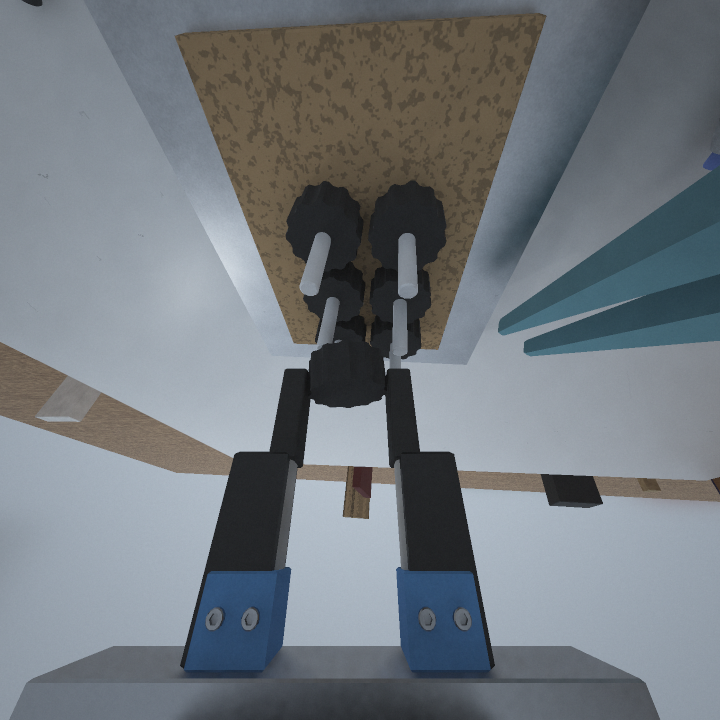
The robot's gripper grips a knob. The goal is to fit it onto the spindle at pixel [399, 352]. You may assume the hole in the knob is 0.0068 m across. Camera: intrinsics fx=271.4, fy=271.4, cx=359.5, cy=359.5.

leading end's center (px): [346, 360]
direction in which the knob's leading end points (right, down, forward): [-0.07, -0.88, 0.48]
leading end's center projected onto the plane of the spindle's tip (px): [348, 345]
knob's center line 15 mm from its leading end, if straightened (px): [341, 393]
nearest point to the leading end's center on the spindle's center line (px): [399, 367]
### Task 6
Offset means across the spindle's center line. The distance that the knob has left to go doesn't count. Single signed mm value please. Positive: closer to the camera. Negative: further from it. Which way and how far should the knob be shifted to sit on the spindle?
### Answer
-3
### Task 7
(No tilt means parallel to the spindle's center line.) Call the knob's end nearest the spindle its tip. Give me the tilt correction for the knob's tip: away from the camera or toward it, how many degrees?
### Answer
Away from the camera, 6°
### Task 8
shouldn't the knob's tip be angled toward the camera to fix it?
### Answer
no
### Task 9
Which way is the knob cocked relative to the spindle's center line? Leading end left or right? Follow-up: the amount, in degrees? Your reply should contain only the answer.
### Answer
left, 9°
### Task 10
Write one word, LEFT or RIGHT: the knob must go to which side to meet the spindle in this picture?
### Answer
RIGHT
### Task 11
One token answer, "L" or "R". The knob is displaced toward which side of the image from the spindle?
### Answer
L
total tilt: 11°
